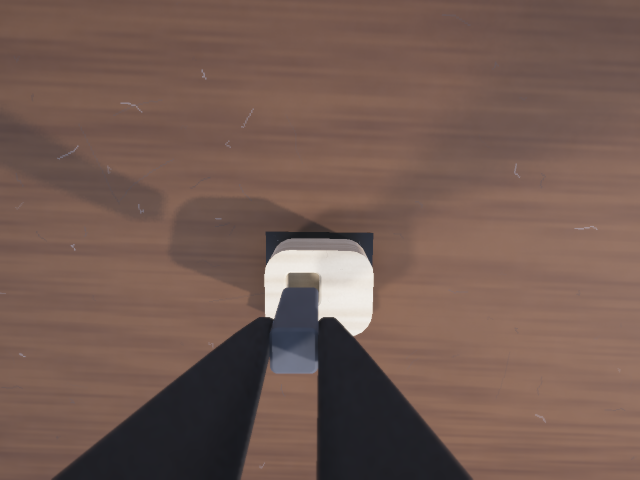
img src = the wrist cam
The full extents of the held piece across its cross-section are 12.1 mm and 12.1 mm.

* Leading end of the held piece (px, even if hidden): [300, 304]
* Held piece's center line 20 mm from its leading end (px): [297, 325]
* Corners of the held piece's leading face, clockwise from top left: [284, 288], [316, 288], [316, 319], [284, 319]
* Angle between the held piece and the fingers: 0 degrees
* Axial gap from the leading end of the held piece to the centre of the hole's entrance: 15.3 mm
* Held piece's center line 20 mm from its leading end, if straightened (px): [297, 325]
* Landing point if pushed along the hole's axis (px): [302, 291]

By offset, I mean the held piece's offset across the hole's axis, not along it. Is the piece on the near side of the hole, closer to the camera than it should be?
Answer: No

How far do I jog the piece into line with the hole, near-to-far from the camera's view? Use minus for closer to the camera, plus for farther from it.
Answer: -0.9 mm

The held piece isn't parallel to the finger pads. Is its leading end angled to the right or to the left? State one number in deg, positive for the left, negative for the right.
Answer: 0

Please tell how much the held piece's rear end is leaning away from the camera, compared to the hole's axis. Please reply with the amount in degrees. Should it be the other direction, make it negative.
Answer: 0

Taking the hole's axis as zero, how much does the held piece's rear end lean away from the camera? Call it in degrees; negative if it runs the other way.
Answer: 0
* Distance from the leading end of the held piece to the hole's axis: 0.9 mm
